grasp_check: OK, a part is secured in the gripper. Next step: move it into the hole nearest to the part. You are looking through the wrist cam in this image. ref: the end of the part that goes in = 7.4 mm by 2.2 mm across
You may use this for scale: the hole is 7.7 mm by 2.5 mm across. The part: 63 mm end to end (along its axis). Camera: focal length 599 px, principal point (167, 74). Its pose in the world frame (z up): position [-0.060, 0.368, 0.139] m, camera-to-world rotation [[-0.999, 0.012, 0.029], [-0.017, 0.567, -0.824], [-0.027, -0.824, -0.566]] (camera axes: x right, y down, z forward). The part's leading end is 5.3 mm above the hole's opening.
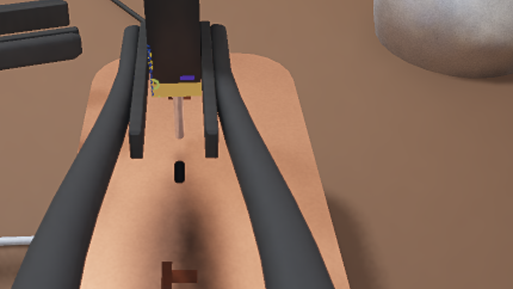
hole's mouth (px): (179, 171)
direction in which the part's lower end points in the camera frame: [0.05, 0.82, 0.57]
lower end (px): (179, 129)
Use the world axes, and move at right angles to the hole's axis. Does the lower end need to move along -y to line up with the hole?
no
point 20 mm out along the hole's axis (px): (178, 104)
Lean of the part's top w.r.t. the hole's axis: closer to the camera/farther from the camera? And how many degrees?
0°
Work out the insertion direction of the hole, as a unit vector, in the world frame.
[0.00, 0.00, -1.00]
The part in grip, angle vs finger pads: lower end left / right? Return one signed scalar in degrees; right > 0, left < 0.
1
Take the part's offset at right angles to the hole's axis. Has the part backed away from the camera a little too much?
Yes
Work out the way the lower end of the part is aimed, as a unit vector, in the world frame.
[-0.02, 0.00, -1.00]
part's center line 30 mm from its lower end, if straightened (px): (177, 21)
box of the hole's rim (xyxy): [174, 160, 184, 183]
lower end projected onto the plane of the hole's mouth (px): (179, 146)
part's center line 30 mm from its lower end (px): (174, 21)
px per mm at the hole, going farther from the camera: 3.0
